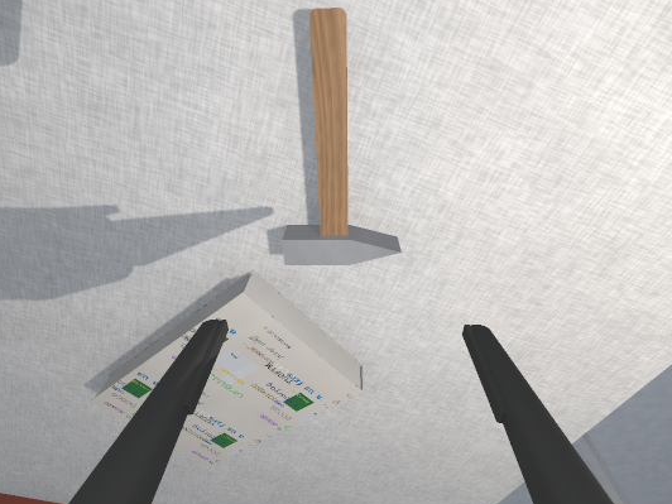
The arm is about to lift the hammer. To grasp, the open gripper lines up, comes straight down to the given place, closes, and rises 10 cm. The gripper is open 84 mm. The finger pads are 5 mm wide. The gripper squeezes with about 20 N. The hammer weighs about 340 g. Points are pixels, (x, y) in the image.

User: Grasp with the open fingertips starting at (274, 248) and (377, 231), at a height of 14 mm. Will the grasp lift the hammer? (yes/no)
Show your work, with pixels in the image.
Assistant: Way in: clear.
The fingers overlap it by 10 mm from their tips.
Width at the pads: 64 mm
Once gripped, the pads press on it about 20° from head-on.
Weight: about 340 g
Center of mass: (331, 235), 3 mm horizontally from the middle of where it's gripped
The pads can hold that.
Answer: yes
